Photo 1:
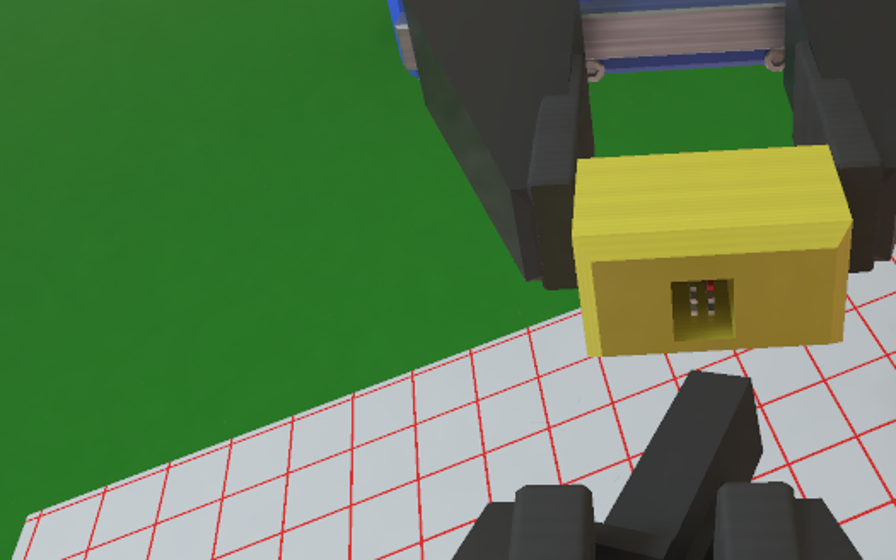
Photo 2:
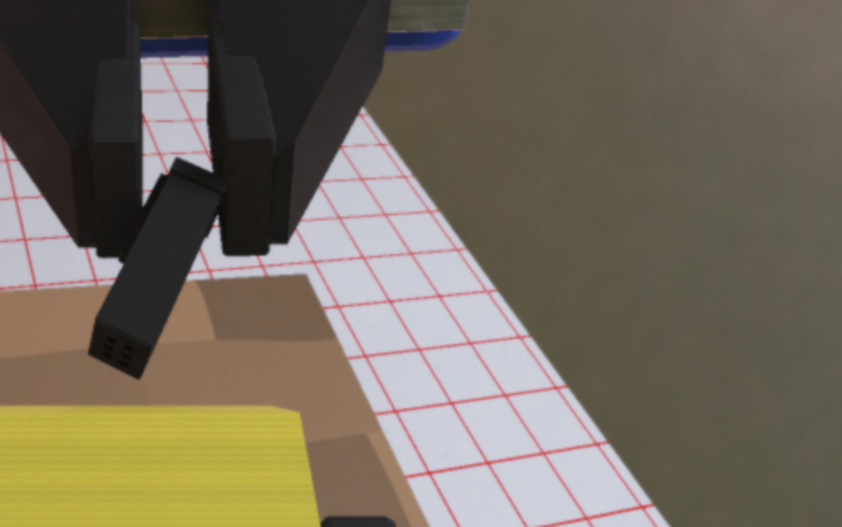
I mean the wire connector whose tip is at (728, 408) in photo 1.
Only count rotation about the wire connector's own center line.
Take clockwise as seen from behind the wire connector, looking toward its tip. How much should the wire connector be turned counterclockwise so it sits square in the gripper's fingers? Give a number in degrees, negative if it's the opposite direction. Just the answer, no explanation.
-10
